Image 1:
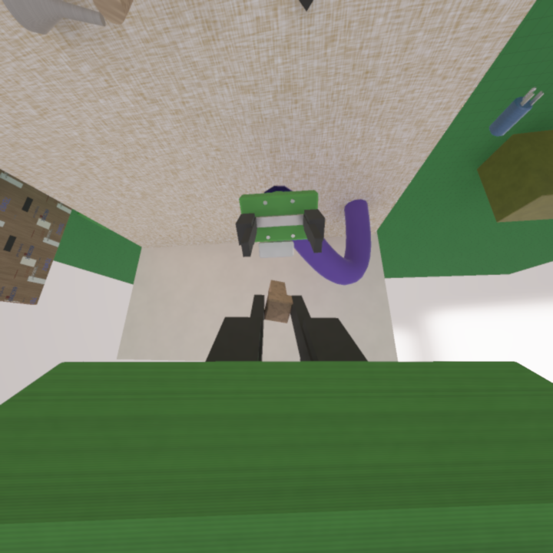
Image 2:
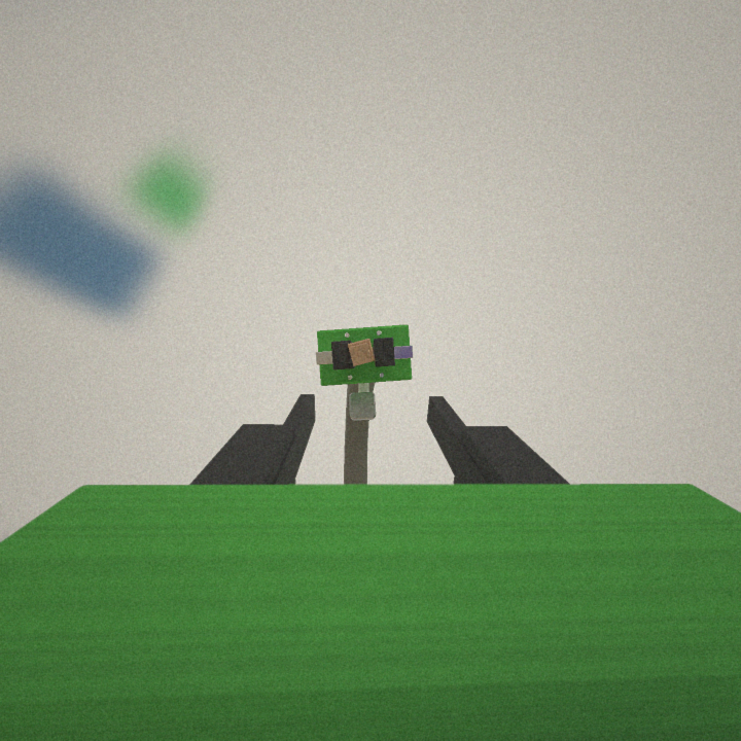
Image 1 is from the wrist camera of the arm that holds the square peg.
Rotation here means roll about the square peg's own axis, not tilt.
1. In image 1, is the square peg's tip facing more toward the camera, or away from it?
away
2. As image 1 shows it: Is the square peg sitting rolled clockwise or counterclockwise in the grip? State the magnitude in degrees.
clockwise, 11 deg
